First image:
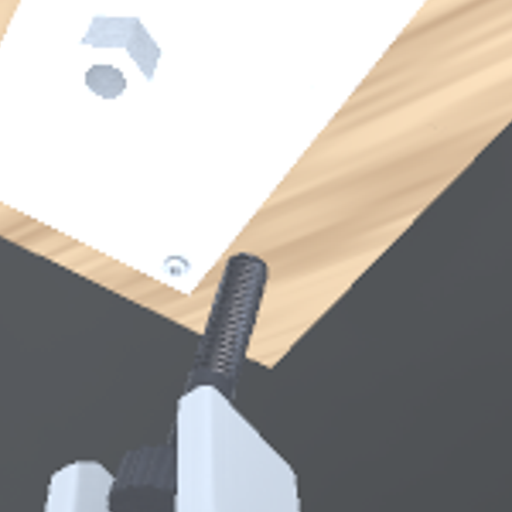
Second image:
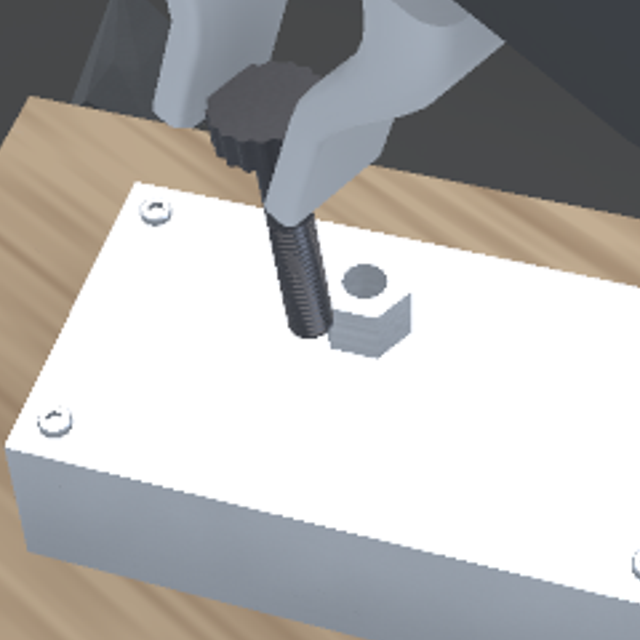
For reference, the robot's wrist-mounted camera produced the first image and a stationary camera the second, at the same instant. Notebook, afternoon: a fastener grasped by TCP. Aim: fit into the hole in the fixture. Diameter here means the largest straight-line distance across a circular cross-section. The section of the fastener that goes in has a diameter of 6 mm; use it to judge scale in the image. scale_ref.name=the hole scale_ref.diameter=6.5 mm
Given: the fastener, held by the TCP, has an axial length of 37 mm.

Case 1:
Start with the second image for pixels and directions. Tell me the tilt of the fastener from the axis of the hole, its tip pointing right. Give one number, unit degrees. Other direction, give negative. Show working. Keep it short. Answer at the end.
Tip at (311, 323)
30 mm back along its center line: (275, 145)
If it were straight, that would be at (302, 158)
The difference has a component of 27.4 px left
At about 8.61 px/mm, that's 27.4 / 8.61 = 3.2 mm
Its rear end leans asin(3.2 / 30) = 6° that way, so its tip points right
Final answer: 6

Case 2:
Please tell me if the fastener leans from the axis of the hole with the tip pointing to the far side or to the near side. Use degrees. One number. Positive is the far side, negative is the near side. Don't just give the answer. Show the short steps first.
If it were straight, the fastener would be seen about 39° from end-on
It's seen about 44° from end-on
Its rear end leans 44 - 39 = 5° to the far side, so its tip points to the near side
Final answer: -5

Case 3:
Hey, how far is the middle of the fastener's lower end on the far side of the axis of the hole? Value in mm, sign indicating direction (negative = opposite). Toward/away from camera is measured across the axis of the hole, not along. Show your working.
The second image: tip at (311, 323), hole at (364, 281)
The first image: tip at (248, 267), hole at (105, 81)
Let g be the gap along the axis, d the offset away from the second image's camera, and s the offset to the right in the second image
s ≈ -7.3 mm
In the second image it looks -5.1 mm out along the axis: 0.64 g + 0.77 d + 0.01 s = -5.1
In the first image it looks 27.7 mm across the axis (right is positive): -0.97 d - 0.24 s = 27.7
Solving: g = 24.3 mm, d = -26.8 mm
Final answer: -26.8
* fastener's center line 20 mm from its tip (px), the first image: (210, 390)
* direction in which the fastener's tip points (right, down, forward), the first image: [0.26, -0.64, 0.72]
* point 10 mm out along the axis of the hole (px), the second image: (363, 234)
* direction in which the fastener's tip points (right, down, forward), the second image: [0.14, 0.77, 0.62]
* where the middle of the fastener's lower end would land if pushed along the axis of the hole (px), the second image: (317, 437)
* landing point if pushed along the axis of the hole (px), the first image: (267, 159)

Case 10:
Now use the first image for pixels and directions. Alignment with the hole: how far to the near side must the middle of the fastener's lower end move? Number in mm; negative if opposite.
5.2

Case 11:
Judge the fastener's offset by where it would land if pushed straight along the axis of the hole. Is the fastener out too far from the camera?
Yes
